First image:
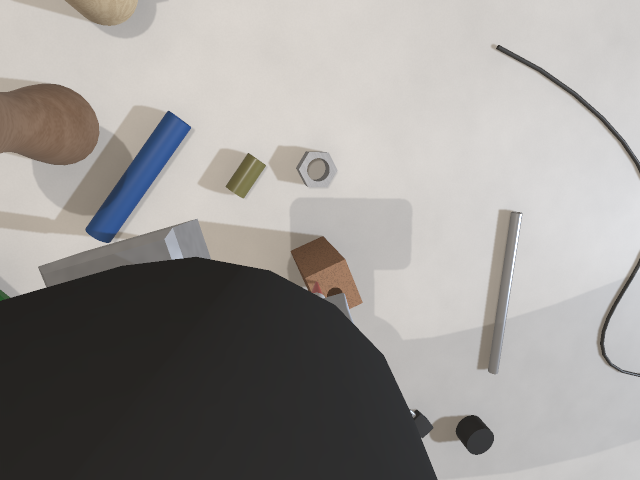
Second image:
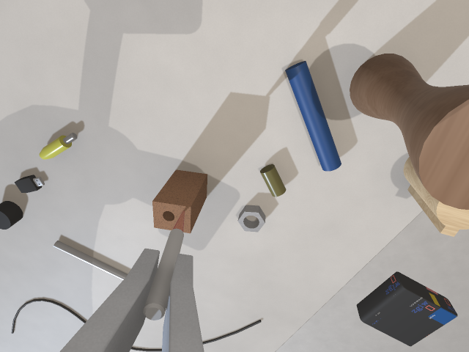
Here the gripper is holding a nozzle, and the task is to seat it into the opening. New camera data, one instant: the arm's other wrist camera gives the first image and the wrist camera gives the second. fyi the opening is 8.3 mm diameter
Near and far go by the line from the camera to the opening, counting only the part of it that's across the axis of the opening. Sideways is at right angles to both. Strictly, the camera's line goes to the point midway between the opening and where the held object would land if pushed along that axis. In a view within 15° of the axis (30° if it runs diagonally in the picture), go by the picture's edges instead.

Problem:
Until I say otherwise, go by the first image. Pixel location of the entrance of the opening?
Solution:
(334, 295)

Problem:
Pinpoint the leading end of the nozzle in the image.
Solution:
(316, 282)

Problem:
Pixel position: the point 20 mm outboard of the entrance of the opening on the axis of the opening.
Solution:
(346, 311)

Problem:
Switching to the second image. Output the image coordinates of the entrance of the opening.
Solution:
(168, 216)

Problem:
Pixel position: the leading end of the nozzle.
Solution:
(183, 211)

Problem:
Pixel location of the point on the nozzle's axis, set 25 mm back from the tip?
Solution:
(178, 230)

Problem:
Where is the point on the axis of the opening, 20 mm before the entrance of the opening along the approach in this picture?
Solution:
(157, 234)

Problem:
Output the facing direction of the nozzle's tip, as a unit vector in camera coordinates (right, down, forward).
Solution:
[-0.04, -0.32, 0.95]

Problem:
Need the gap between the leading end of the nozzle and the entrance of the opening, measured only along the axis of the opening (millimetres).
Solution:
0.3 mm

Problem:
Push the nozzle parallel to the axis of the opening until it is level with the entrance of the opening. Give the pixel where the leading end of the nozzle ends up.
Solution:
(183, 211)

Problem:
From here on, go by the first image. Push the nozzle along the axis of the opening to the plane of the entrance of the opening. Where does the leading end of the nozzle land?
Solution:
(316, 282)

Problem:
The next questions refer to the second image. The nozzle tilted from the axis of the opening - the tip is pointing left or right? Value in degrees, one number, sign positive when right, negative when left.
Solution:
-5

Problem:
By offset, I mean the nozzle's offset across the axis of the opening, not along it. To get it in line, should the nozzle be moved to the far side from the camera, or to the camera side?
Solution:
To the far side from the camera, 9.9 mm.

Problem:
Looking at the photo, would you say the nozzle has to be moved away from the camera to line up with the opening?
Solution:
Yes

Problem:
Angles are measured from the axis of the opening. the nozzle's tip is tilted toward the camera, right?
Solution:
no

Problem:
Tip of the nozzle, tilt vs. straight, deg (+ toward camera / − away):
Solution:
-13°
